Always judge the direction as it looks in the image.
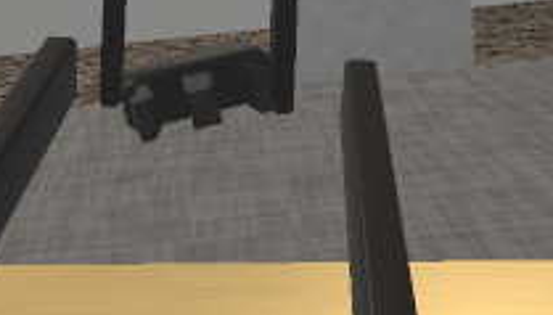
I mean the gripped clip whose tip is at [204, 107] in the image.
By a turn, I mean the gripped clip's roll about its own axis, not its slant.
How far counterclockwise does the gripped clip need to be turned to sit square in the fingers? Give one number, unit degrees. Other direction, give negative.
-16
